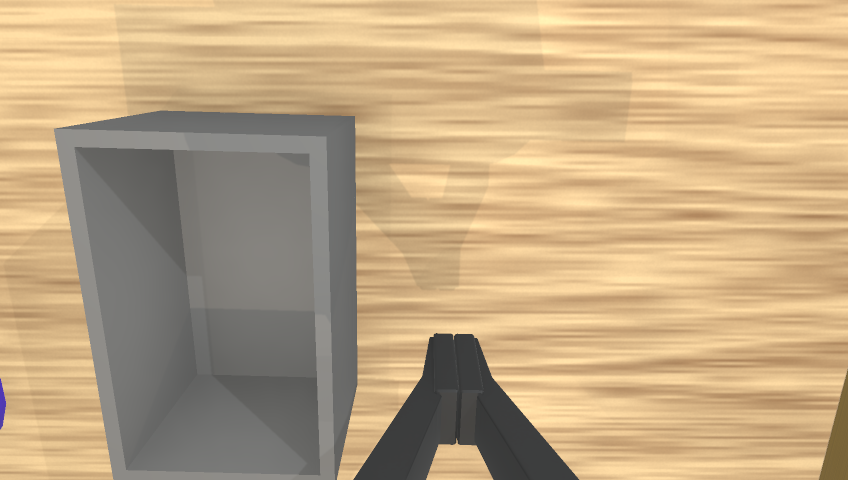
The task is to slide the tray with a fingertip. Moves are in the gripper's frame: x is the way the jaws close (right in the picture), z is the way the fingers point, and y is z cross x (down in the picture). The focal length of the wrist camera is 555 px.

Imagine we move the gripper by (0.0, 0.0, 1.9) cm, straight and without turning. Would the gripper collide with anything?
No.

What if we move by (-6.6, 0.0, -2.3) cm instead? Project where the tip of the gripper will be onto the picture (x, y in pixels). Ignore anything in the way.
(203, 395)

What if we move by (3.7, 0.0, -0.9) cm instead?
(584, 375)

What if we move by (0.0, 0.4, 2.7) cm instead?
(448, 327)

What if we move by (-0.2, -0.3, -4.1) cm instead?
(453, 433)

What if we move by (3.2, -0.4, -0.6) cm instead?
(566, 357)

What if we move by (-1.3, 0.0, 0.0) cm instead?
(408, 355)
